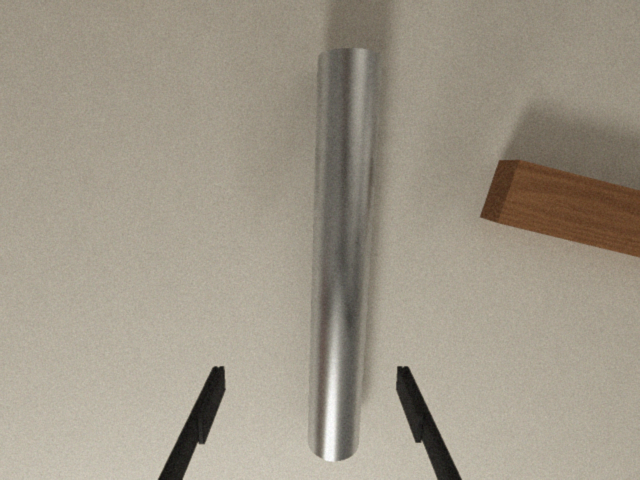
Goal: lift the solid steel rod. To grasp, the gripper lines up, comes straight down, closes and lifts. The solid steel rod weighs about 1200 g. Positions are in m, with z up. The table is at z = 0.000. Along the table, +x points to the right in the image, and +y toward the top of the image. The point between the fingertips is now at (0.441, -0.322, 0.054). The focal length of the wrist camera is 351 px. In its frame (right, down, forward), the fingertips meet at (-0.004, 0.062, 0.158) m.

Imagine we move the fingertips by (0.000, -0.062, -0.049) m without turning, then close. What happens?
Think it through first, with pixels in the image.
Open fingertips: (250, 419) and (373, 418)
Their height above the table: 0.005 m
Way in: clear.
The fingers overlap it by 0.026 m from their tips.
Width at the pads: 0.031 m
Once gripped, the pads press on it head-on.
Weight: about 1200 g
Center of mass: (340, 272), 0.101 m horizontally from the middle of where it's gripped
That's more twist than the pads can resist.
Answer: It swings in the fingers, since they grip too far from its center of mass.

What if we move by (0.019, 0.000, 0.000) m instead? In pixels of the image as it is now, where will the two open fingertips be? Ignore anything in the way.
(268, 377) and (438, 376)

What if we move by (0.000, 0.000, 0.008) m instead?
(220, 388) and (400, 388)

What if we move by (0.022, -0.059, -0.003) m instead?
(277, 479) and (432, 478)
